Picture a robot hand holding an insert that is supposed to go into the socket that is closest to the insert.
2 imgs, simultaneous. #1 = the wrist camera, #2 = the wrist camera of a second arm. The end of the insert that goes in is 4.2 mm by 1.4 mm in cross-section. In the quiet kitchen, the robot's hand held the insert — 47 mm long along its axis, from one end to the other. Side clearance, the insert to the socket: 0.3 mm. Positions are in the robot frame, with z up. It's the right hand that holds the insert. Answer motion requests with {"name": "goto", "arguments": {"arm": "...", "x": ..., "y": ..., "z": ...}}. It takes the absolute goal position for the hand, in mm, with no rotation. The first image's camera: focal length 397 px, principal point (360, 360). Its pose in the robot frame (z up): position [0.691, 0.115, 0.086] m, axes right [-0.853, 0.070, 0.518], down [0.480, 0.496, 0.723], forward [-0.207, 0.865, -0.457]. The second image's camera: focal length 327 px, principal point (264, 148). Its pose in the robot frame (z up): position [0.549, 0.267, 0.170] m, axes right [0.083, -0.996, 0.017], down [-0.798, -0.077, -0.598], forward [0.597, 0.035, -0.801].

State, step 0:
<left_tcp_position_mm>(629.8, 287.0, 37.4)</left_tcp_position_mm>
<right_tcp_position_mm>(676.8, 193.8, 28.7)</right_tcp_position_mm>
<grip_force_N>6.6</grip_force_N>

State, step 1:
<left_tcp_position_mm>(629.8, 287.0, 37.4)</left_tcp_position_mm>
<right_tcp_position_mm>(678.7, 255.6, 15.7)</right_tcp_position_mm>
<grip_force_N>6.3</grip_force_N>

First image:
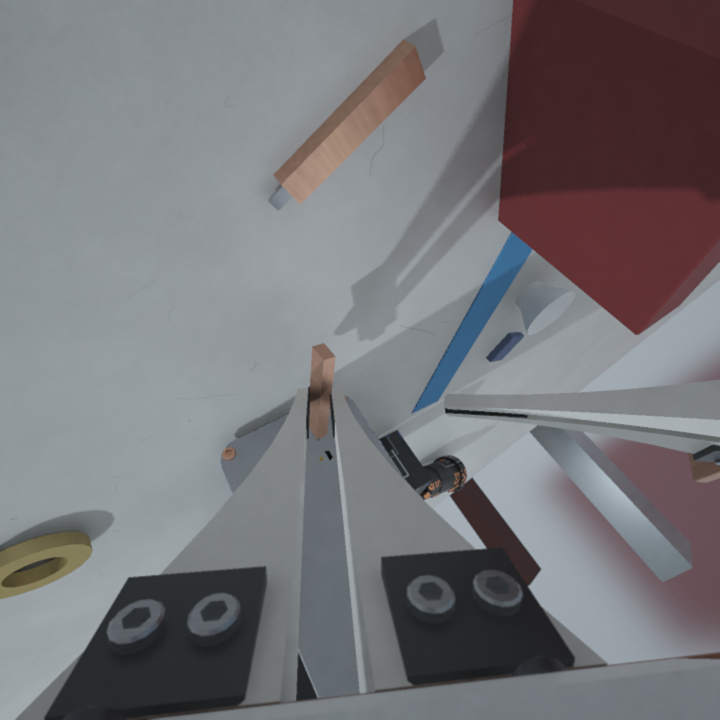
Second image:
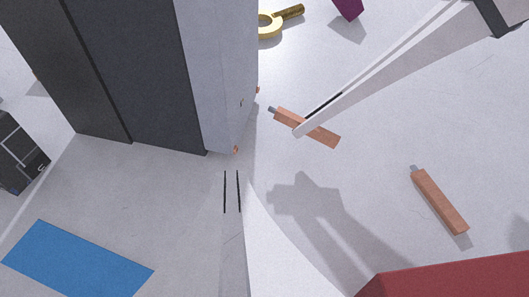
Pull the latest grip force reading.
6.3 N

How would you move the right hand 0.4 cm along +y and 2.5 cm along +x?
{"name": "goto", "arguments": {"arm": "right", "x": 703.7, "y": 259.6, "z": 15.7}}

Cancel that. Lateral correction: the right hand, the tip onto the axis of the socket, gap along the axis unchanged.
{"name": "goto", "arguments": {"arm": "right", "x": 674.7, "y": 256.2, "z": 19.2}}
